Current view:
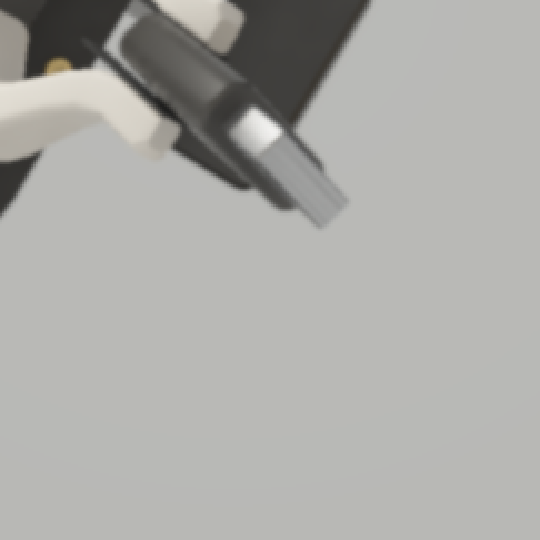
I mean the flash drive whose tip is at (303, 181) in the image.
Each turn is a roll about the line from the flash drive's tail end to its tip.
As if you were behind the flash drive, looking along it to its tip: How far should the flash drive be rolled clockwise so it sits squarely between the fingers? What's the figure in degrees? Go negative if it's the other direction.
17
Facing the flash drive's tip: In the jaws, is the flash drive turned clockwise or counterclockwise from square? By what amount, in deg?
17 degrees clockwise
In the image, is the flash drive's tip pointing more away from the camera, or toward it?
Toward
